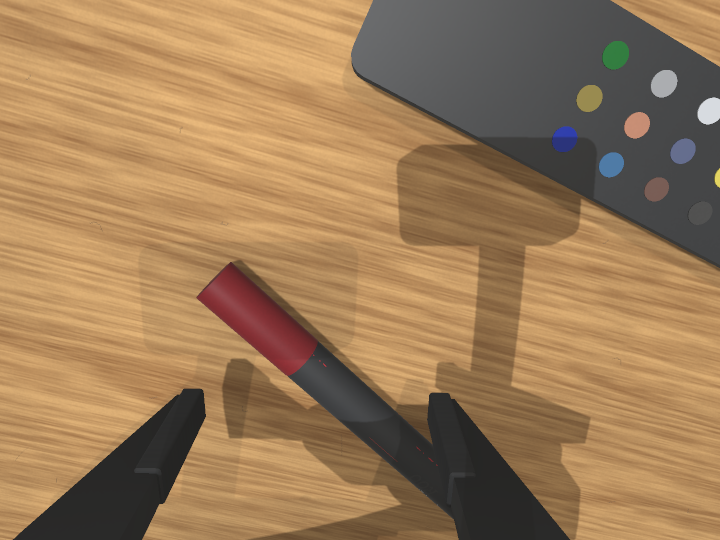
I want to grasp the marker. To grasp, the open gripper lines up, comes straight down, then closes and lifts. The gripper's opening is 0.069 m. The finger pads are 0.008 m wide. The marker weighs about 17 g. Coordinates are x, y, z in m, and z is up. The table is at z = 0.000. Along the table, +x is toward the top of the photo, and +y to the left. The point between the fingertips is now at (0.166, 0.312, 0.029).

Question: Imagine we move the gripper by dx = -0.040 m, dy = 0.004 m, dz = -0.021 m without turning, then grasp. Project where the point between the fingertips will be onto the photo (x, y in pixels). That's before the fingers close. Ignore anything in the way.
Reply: (314, 462)

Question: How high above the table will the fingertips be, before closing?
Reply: 0.008 m

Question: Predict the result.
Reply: A finger hits the marker on the way in.

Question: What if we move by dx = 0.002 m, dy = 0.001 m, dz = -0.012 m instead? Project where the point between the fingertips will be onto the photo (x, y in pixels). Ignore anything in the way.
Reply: (315, 378)

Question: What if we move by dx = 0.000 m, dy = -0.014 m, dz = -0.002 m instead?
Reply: (361, 400)
